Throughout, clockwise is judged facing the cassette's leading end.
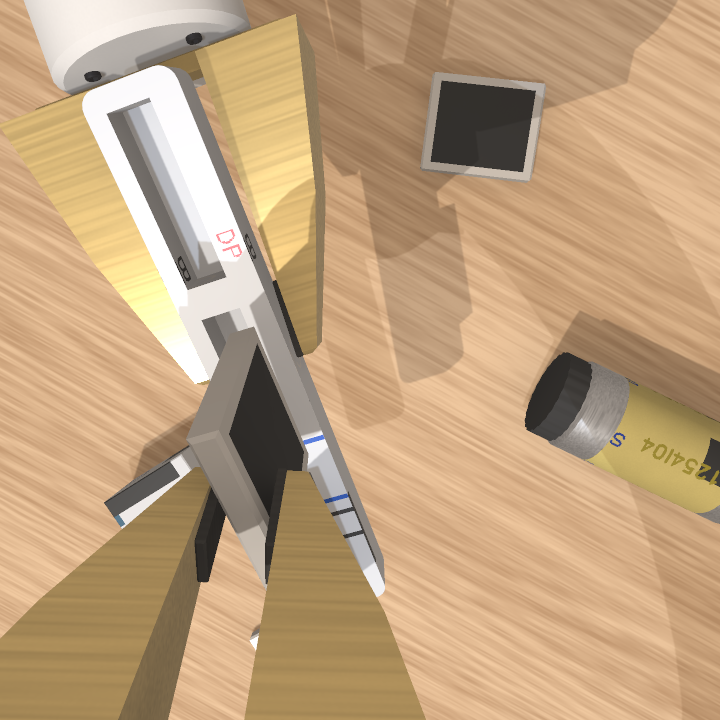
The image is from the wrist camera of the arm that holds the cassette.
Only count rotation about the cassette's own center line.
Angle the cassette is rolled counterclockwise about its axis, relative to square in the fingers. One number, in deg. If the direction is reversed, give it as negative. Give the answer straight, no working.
-21
